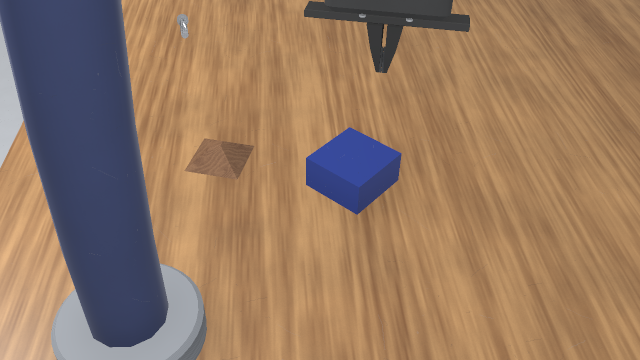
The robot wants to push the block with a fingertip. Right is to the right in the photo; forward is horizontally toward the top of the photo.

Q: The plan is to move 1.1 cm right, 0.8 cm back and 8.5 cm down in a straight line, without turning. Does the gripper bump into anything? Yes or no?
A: Yes
